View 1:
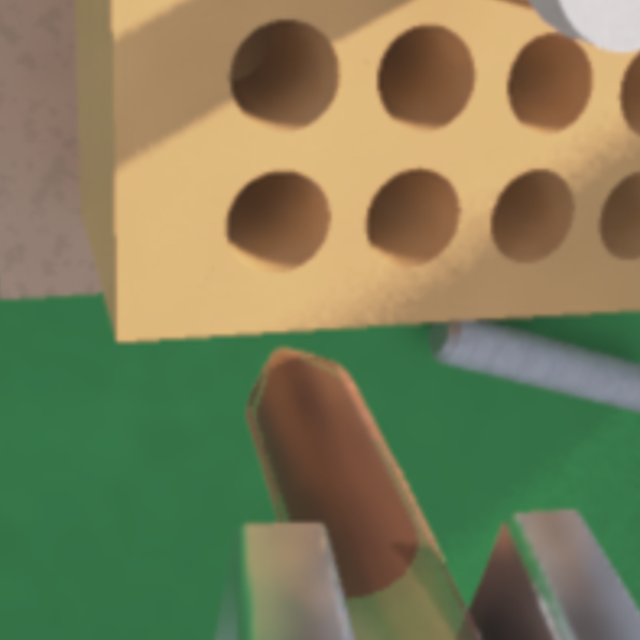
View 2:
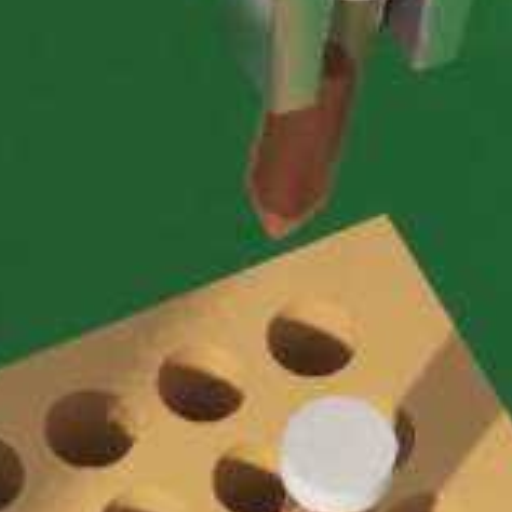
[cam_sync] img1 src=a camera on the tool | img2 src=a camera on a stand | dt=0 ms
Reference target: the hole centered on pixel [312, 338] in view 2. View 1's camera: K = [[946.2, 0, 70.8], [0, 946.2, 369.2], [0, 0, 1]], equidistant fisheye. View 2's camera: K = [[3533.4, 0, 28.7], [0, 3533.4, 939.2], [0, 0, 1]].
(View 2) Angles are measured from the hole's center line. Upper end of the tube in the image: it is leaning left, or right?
right
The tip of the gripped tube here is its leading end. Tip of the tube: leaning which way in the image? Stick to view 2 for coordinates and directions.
Left
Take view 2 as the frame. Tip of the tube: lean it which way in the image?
Right
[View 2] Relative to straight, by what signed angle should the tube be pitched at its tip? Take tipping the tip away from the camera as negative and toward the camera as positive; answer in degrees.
-2.0°
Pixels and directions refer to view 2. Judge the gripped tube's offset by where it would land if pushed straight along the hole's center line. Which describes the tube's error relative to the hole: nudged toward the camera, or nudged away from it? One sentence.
It's nudged away from the camera.
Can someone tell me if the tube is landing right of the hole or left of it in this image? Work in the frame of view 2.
It's landing left of it.
